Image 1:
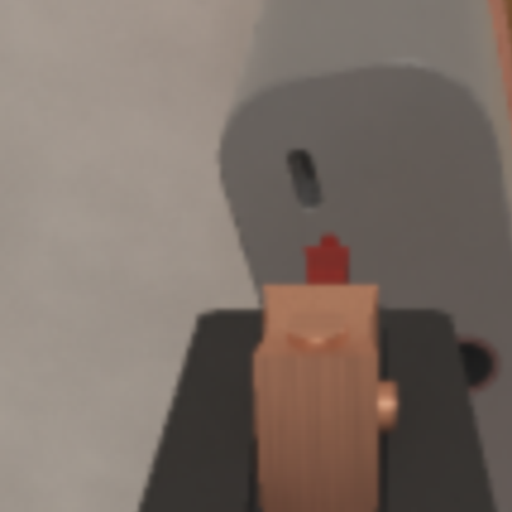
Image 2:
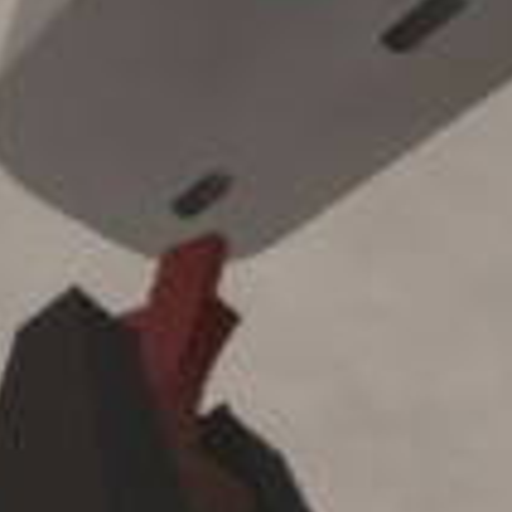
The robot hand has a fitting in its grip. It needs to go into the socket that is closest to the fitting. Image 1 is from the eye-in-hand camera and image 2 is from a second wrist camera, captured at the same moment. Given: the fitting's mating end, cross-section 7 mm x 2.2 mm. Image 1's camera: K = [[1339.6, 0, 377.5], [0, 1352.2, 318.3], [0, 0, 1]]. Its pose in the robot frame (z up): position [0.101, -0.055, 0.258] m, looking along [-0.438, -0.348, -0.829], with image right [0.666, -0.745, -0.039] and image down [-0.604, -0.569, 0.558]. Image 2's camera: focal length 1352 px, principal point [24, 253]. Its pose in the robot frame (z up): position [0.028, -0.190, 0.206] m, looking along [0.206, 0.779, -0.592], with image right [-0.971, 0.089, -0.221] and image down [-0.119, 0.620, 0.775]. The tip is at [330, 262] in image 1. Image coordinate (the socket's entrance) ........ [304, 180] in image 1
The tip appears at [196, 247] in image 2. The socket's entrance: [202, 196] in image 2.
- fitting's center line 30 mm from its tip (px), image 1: [319, 413]
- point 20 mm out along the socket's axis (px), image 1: [288, 274]
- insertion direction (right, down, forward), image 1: [0.04, -0.56, 0.83]
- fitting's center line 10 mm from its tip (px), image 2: [167, 343]
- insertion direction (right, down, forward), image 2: [0.22, -0.78, 0.59]
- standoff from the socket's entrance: 10 mm
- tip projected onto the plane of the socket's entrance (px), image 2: [213, 156]
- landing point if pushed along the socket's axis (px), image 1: [336, 214]
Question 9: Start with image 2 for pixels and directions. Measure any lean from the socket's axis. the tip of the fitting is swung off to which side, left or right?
right
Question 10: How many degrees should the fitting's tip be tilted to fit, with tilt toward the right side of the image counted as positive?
-5°
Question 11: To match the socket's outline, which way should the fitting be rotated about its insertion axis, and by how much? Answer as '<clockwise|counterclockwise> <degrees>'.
counterclockwise 12
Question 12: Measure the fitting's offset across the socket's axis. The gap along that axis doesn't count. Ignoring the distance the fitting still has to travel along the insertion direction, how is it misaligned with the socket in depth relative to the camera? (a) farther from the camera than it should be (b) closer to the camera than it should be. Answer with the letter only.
b
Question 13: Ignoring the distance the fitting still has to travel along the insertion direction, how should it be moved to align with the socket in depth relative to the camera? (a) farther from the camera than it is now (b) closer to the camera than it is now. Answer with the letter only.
a
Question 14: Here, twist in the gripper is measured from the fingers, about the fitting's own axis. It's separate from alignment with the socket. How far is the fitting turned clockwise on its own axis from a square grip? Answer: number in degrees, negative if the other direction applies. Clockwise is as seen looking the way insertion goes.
0
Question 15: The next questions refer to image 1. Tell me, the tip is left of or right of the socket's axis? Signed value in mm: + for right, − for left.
4
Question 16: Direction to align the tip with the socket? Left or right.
left
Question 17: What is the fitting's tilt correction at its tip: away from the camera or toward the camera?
The tip needs 5° toward the camera.
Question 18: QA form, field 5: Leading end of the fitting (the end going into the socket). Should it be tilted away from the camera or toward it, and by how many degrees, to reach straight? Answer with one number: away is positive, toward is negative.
-5°
